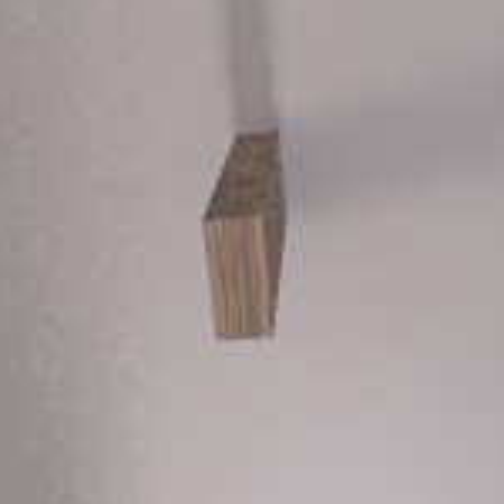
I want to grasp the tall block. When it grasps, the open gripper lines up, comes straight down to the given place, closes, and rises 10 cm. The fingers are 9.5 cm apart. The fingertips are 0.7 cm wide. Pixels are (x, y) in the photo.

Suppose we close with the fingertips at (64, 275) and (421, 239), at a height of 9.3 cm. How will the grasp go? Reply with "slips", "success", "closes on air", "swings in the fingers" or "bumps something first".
success
